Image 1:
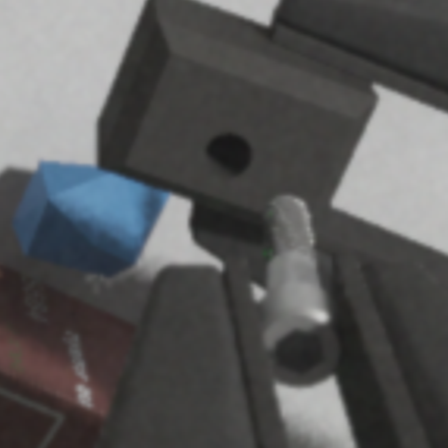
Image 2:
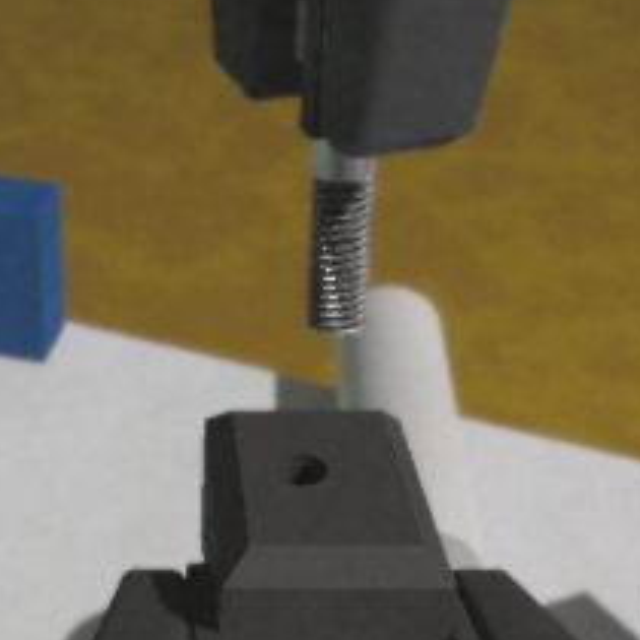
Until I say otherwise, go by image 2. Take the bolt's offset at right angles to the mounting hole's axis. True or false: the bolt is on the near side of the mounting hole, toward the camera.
True
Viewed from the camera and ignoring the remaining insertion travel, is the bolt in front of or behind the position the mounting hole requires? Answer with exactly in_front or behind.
in_front
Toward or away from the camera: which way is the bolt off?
Toward the camera
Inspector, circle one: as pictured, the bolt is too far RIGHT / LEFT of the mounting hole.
Right
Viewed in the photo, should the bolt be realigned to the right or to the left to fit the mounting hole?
Left
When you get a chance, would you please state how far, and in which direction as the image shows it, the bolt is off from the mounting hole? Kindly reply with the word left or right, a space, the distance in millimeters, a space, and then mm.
right 2.2 mm
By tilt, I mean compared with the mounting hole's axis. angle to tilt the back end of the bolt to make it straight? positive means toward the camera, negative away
+5°
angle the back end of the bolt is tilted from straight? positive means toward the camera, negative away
-5°
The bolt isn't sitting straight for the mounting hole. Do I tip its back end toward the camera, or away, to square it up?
Toward
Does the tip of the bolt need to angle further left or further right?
Further left
